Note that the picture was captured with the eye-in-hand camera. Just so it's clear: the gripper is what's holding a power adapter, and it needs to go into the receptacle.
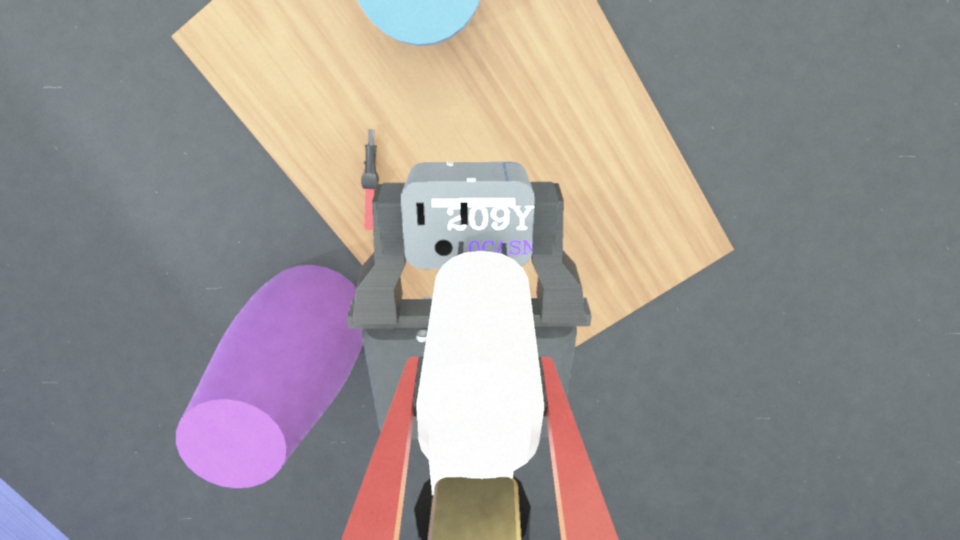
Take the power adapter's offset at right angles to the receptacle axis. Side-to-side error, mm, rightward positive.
12.0 mm

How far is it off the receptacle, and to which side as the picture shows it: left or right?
12.0 mm to the right

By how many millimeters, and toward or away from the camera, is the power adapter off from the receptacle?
11.0 mm away from the camera.

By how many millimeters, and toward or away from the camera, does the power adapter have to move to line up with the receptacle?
11.0 mm toward the camera.

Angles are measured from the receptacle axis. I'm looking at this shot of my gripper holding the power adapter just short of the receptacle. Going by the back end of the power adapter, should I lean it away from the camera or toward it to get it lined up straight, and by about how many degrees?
Toward the camera, 4°

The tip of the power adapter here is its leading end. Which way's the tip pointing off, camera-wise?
Toward the camera.

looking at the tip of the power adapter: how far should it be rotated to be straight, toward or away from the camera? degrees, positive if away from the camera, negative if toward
+4°

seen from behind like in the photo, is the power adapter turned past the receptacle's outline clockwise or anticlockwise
clockwise

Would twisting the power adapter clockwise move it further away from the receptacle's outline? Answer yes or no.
Yes
